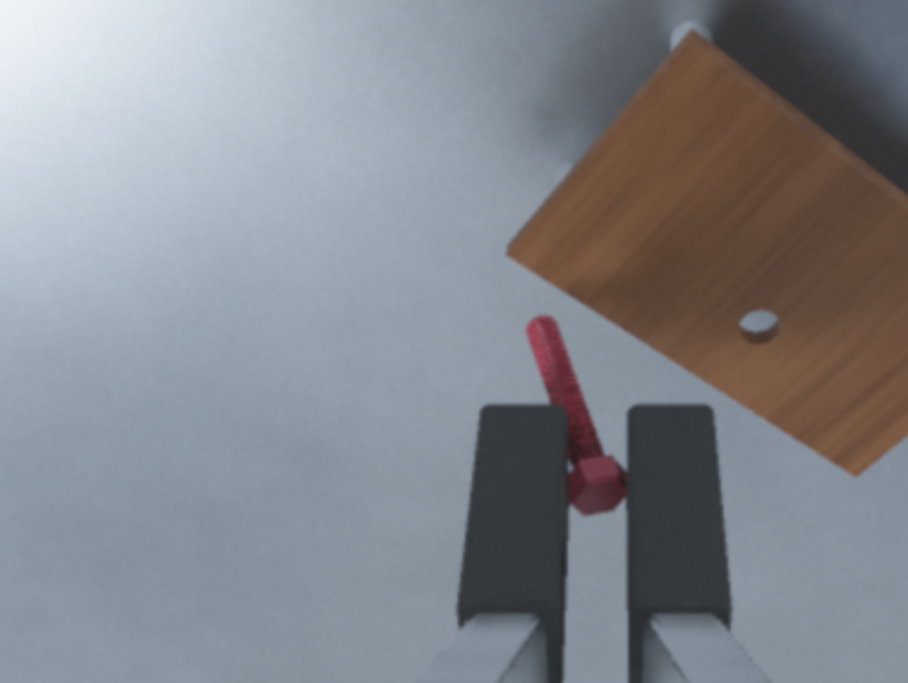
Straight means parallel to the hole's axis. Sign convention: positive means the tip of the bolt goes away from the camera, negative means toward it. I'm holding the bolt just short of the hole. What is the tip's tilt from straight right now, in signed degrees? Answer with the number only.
-10
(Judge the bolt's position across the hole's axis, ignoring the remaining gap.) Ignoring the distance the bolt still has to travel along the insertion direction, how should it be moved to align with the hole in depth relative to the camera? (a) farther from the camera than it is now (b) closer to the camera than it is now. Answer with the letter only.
a
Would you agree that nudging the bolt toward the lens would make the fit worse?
Yes
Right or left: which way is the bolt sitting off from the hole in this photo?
left
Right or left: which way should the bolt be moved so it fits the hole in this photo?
right
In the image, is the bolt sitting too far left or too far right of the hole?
Left
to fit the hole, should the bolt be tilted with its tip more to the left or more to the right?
right
